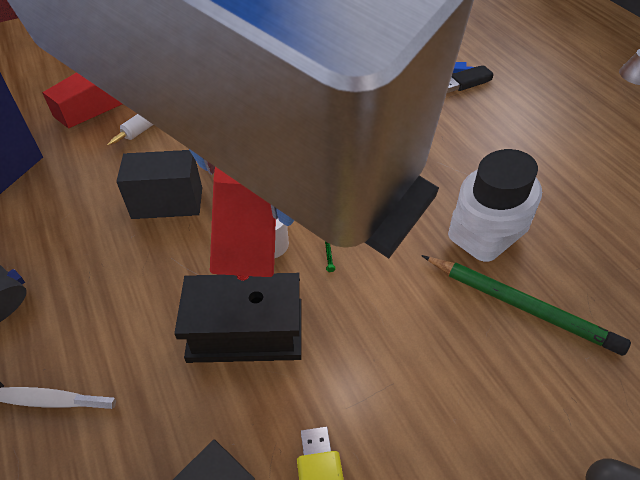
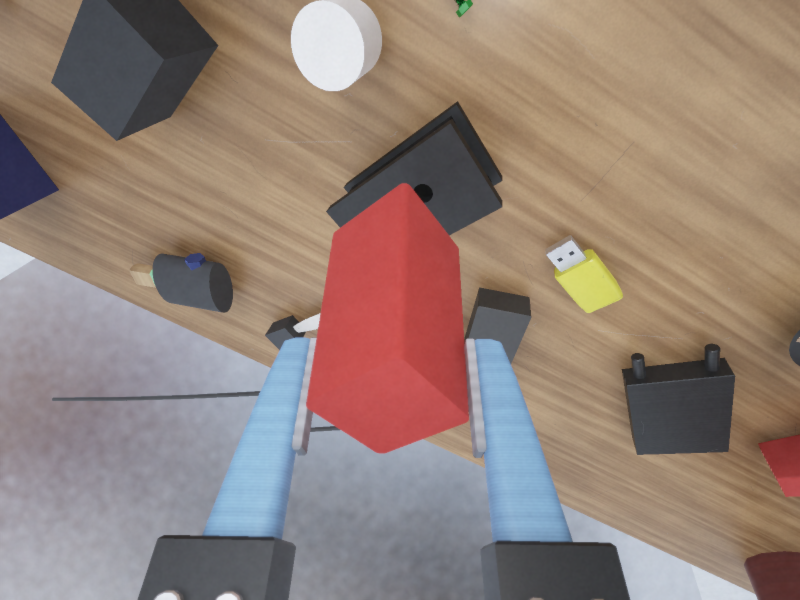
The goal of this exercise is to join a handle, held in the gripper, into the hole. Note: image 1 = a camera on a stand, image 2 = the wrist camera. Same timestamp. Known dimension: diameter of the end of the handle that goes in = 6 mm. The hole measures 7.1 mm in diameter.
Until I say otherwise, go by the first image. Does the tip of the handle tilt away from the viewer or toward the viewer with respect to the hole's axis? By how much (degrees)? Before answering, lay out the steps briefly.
Tip at [242, 275]
50 mm back along its center line: [245, 210]
If it were straight, that would be at [227, 200]
The difference has a component of 11.6 px toward the viewer
At about 1.77 px/mm, that's 11.6 / 1.77 = 6.6 mm
Its tail end leans asin(6.6 / 50) = 8° that way, so its tip points away from the viewer
Final answer: away, 8 degrees
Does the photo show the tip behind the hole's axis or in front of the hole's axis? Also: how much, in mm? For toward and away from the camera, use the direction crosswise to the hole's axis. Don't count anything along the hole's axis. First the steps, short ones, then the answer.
The first image: tip at [242, 275], hole at [255, 297]
The second image: tip at [398, 207], hole at [422, 193]
Let g be the gap along the axis, d the offset away from the first image's camera, and s the offset to the right in the first image
s ≈ -4.1 mm
In the first image it looks 11.2 mm out along the axis: 0.58 g + 0.81 d + 0.01 s = 11.2
In the second image it looks 7.0 mm out along the axis: 0.44 g - 0.37 d - 0.82 s = 7.0
Solving: g = 12.4 mm, d = 5.0 mm
Final answer: behind, 5.0 mm
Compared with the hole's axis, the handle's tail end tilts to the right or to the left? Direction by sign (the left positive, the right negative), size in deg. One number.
-7
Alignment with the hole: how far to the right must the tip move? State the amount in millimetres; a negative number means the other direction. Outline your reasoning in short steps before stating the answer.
Tip at [242, 275], hole at [255, 297]
Gap along the axis ≈ 12.4 mm
Pushed straight in, it lands at [245, 290]
Its miss has a component of 8.6 px to the left
Scale that way ≈ 2.08 px/mm
Offset = 8.6 / 2.08 = 4.1 mm
Final answer: 4.1
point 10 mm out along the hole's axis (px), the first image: [253, 285]
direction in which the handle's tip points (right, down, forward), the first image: [-0.13, 0.57, 0.81]
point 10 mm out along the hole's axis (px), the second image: [418, 206]
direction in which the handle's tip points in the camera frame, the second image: [0.02, -0.65, 0.76]
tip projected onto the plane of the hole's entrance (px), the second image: [405, 191]
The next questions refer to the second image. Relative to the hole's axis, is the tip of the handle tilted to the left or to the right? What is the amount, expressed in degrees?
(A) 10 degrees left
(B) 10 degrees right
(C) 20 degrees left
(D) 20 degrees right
A
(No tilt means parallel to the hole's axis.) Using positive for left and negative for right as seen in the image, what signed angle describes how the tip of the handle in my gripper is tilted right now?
10°
